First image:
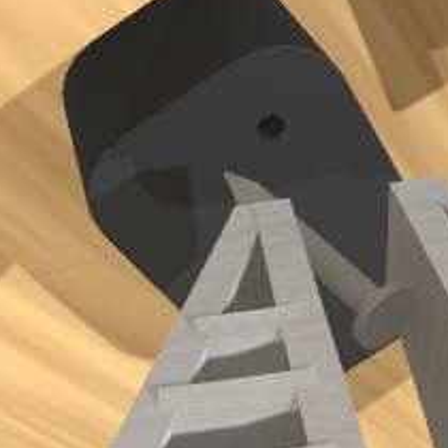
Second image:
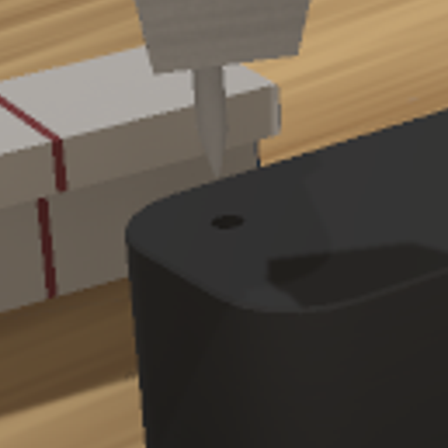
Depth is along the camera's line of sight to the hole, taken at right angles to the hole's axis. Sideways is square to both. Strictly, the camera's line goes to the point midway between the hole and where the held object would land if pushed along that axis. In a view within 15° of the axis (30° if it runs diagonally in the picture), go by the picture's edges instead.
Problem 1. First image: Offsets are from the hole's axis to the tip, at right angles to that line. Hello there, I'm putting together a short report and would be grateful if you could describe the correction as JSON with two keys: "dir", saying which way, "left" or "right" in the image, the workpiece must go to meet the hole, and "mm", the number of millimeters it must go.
{"dir": "right", "mm": 6.9}

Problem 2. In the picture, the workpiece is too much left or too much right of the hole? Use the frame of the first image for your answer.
Too much left

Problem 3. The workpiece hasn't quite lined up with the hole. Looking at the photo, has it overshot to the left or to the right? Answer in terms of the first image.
It has overshot to the left.

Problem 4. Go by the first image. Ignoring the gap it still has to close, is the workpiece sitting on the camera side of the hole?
Yes

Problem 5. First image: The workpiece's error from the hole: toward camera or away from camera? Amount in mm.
Toward camera, 4.1 mm.

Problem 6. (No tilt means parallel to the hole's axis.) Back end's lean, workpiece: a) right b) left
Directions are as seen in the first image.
a

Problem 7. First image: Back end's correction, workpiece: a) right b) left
b

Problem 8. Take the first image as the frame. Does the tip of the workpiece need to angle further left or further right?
Further right
